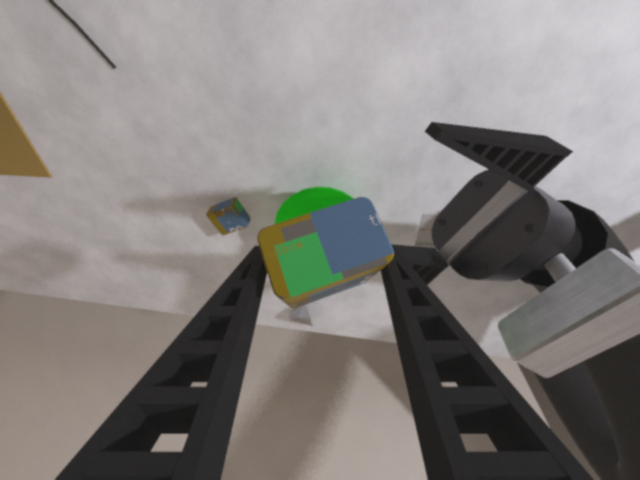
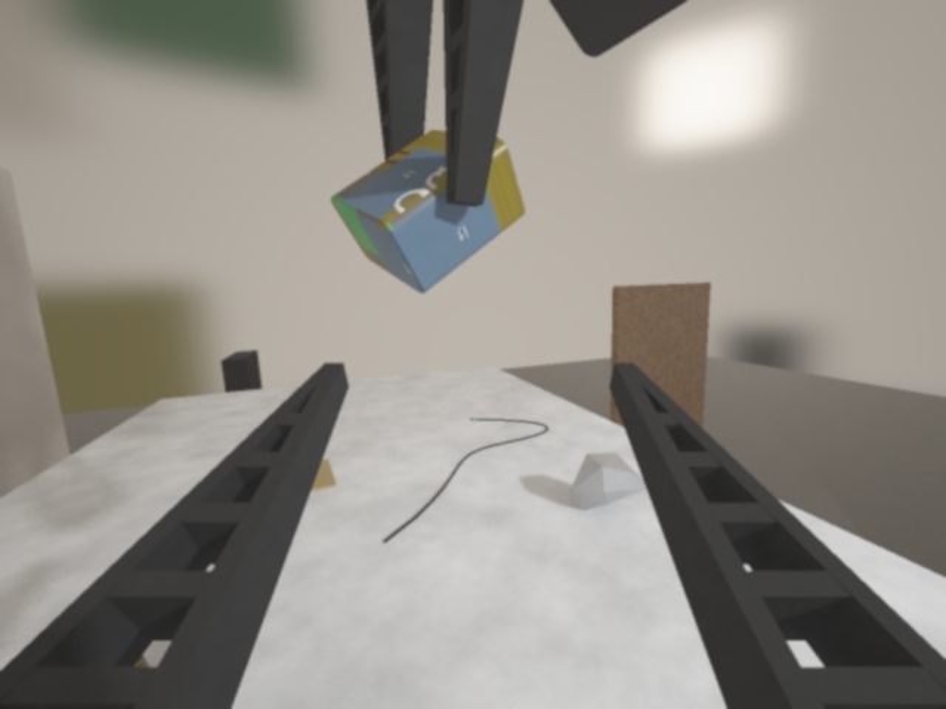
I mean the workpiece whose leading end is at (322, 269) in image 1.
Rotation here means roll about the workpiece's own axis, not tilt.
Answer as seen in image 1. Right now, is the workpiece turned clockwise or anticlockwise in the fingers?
anticlockwise

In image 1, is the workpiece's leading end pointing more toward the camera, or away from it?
away

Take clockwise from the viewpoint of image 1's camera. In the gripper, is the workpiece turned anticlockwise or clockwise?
anticlockwise

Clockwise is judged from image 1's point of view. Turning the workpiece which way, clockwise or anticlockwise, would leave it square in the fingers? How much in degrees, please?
clockwise, 20°
